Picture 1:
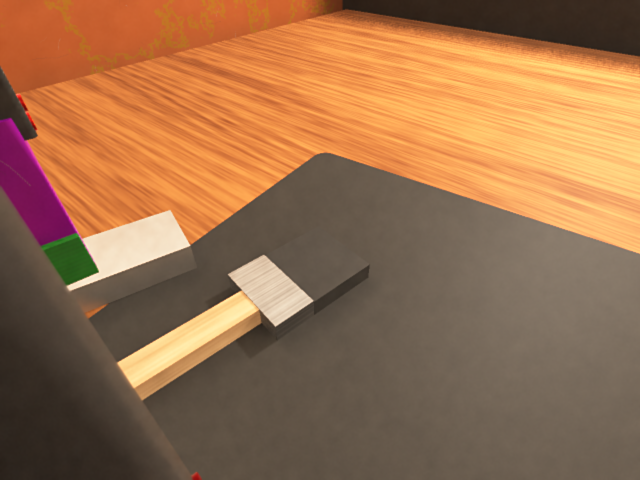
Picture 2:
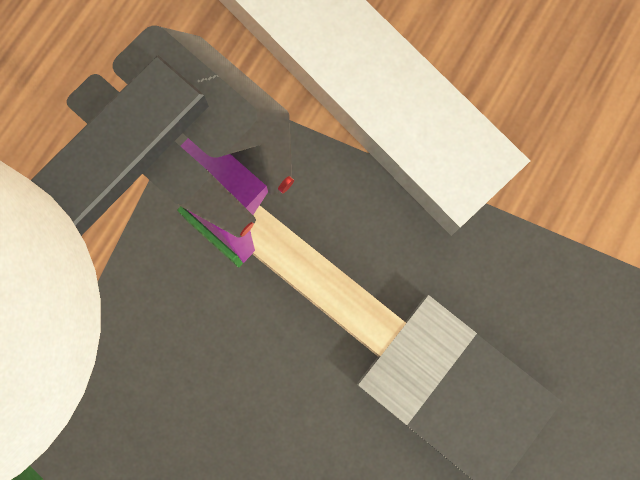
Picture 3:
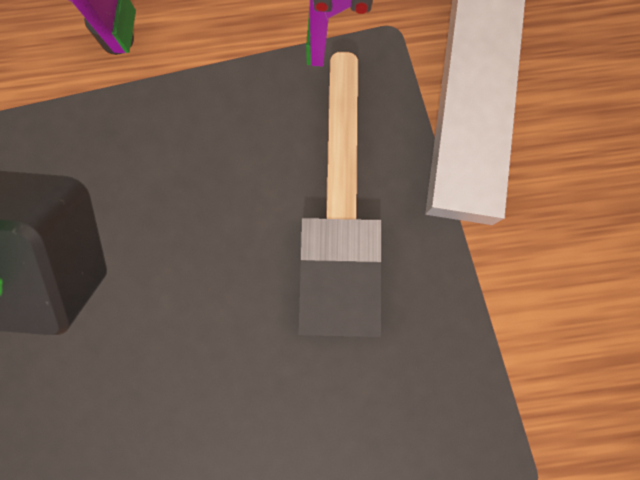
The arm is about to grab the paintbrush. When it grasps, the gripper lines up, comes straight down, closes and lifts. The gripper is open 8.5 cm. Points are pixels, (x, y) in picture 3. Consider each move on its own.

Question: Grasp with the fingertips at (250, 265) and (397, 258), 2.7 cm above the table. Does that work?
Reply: No

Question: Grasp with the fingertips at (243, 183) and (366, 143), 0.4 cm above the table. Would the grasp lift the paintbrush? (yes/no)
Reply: yes

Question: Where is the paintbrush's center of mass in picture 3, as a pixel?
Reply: (341, 219)
